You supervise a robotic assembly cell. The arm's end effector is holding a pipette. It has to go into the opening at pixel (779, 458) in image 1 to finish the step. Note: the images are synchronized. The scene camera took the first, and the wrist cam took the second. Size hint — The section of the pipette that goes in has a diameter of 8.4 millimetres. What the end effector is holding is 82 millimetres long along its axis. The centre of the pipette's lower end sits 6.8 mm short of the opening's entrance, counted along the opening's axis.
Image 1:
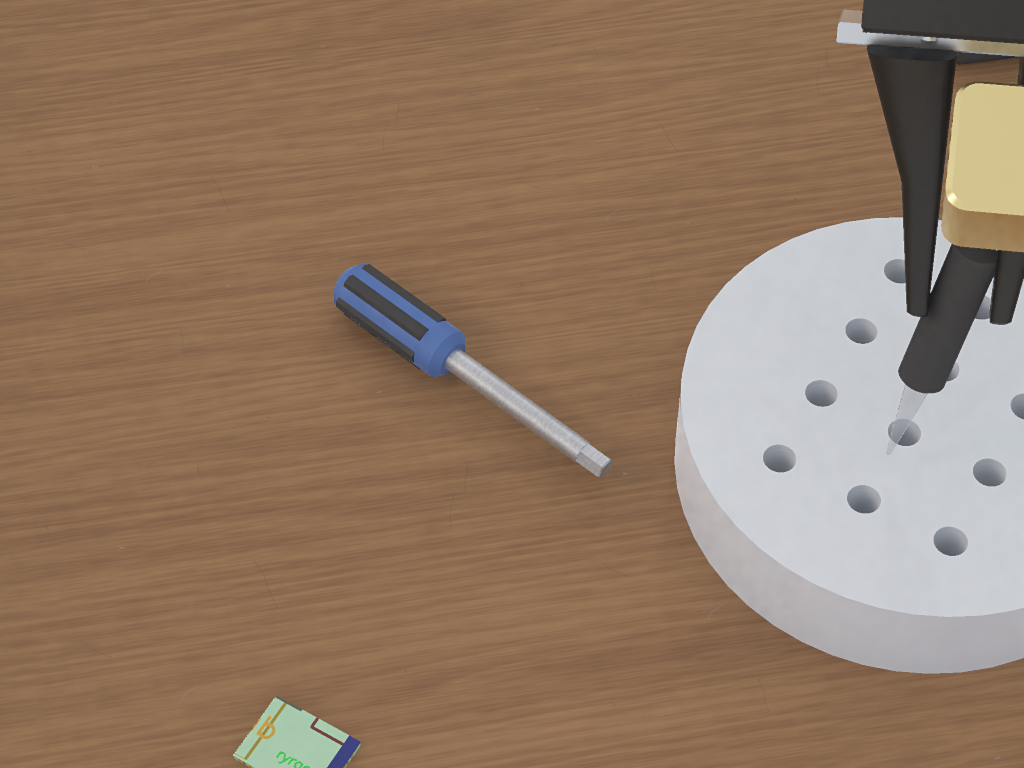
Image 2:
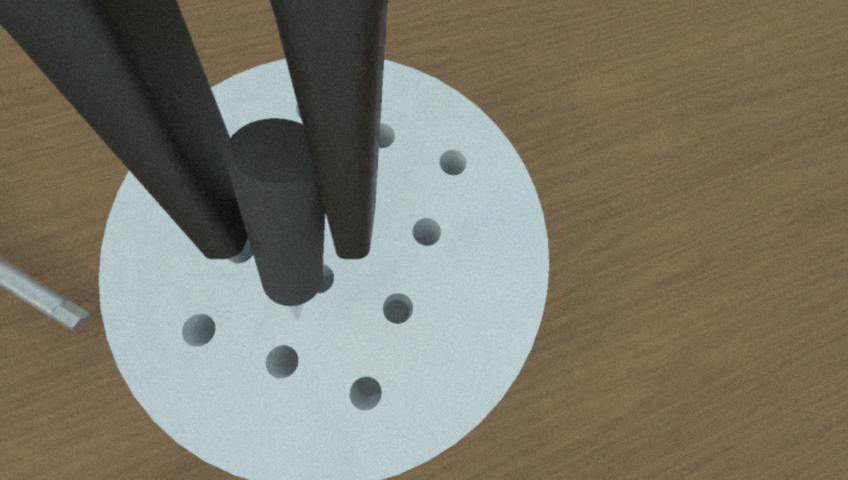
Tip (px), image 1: (888, 453)
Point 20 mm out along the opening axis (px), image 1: (785, 423)
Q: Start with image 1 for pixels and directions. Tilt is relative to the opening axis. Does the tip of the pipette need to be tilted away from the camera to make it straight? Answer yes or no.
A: yes
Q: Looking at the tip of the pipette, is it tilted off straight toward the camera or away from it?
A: Toward
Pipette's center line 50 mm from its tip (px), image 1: (940, 333)
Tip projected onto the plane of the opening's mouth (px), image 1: (885, 465)
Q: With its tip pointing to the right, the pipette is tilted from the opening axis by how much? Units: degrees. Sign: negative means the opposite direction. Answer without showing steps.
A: -8
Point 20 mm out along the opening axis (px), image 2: (165, 329)
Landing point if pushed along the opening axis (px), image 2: (301, 318)
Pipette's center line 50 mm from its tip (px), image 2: (289, 246)
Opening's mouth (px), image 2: (198, 330)
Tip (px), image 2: (297, 317)
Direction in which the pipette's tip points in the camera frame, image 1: [-0.20, 0.75, 0.63]
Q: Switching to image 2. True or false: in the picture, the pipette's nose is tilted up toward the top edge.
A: False
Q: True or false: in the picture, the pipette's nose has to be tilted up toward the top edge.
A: True
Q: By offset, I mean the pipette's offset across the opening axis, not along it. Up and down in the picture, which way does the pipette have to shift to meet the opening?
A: Down
